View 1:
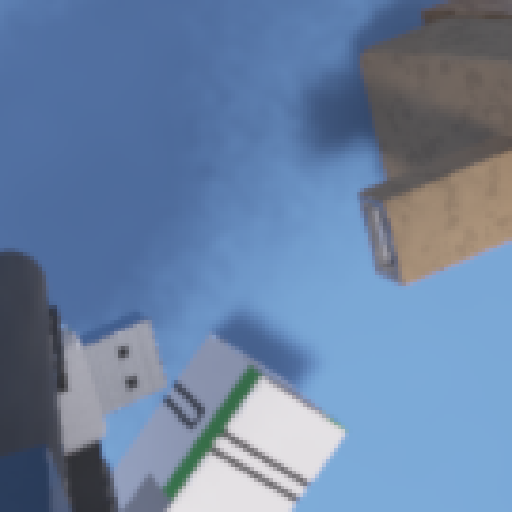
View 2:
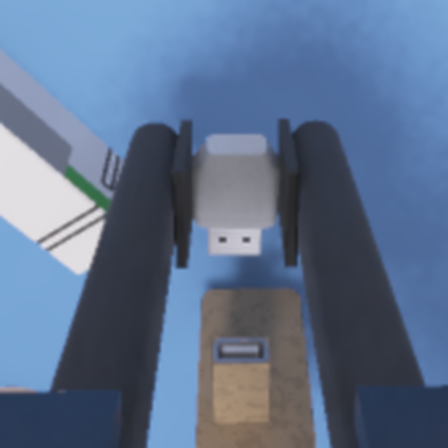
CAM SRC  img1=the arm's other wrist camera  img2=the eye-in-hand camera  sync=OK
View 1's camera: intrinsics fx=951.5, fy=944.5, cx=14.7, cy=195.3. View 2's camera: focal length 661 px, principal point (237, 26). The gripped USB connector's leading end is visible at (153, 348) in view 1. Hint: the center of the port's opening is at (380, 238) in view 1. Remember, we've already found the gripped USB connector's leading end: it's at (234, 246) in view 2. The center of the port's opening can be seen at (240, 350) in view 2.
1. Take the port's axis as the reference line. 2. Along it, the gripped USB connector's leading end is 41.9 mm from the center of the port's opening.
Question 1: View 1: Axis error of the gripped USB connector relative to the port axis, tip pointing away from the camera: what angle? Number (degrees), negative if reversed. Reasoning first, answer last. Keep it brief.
If it were straight, the gripped USB connector would be seen about 78° from end-on
It's seen about 72° from end-on
Its back end leans 78 - 72 = 6° nearer to the camera, so its tip points further from the camera
Answer: 6
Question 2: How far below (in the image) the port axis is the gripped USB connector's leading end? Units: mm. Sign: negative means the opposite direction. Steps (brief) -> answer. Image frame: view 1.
Tip at (153, 348), port at (380, 238)
Gap along the axis ≈ 41.9 mm
Pushed straight in, it lands at (389, 249)
Its miss has a component of 13.4 px toward the bottom of the picture
Scale that way ≈ 6.3 px/mm
Offset = 13.4 / 6.3 = 2.1 mm
Answer: 2.1
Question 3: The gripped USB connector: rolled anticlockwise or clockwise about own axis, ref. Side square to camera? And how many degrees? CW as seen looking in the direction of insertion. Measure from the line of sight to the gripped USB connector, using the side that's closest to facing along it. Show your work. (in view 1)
Across its tip, its midline runs from (143, 313) to (162, 381)
Square to the camera, that would run from (136, 312) to (170, 384)
So it's rolled about 28° clockwise
Answer: 28° clockwise
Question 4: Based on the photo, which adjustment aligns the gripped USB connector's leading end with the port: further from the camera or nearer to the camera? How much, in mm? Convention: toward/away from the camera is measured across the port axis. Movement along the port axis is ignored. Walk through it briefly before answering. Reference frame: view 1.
View 1: tip at (153, 348), port at (380, 238)
View 2: tip at (234, 246), port at (240, 350)
Let g be the gap along the axis, d the offset away from view 1's camera, and s the offset downward in view 1
s ≈ 2.1 mm
In view 1 it looks 37.0 mm out along the axis: 0.89 g + 0.45 d = 37.0
In view 2 it looks -1.4 mm across the axis (right is positive): -0.47 d - 0.88 s = -1.4
Solving: g = 42.1 mm, d = -1.0 mm
Answer: 1.0 mm further
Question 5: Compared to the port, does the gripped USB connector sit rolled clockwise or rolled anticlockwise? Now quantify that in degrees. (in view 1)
0°
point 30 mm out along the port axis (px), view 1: (214, 307)
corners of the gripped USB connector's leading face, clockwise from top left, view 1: (137, 309), (150, 318), (169, 386), (156, 376)
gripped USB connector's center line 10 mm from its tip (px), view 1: (96, 373)
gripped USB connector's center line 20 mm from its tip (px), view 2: (235, 190)
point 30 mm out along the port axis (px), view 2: (240, 274)
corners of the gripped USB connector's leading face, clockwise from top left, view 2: (208, 238), (259, 238), (260, 255), (208, 254)
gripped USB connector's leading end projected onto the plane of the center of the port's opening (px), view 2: (235, 356)
